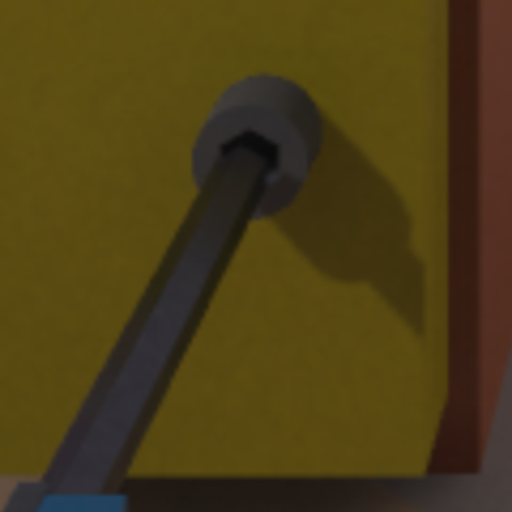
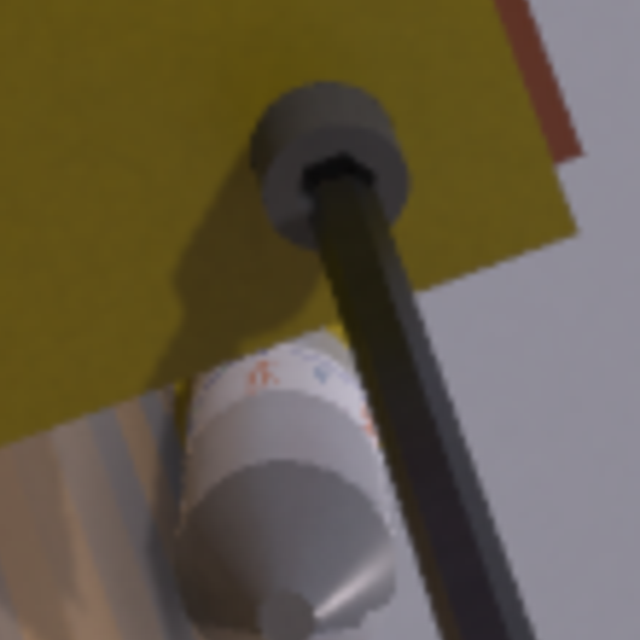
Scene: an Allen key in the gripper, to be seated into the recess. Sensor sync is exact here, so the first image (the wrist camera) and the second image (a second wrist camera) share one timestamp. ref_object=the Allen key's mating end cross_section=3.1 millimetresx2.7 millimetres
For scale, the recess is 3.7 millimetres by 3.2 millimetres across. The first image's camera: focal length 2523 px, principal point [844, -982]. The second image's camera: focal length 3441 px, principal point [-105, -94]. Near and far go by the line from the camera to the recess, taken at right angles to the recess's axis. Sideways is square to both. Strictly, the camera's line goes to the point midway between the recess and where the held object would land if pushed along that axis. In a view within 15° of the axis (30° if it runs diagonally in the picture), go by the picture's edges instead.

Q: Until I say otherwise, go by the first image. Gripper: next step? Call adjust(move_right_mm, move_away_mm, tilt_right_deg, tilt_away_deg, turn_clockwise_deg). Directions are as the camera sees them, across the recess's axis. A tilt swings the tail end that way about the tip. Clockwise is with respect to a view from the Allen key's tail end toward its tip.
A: adjust(0.1, 0.0, 0, 0, 0)
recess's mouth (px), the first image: [249, 162]
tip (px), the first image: [242, 172]
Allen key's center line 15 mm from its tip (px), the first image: [166, 319]
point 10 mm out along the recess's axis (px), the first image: [201, 253]
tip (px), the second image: [342, 203]
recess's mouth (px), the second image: [336, 189]
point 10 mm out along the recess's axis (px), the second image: [378, 315]
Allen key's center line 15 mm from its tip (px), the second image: [408, 402]
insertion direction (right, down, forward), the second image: [-0.05, -0.42, 0.91]
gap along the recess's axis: 1.3 mm
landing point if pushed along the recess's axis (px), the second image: [336, 187]
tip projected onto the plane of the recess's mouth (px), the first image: [248, 161]
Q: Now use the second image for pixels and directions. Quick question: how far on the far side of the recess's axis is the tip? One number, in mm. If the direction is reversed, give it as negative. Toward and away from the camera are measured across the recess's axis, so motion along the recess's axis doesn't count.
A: -0.1
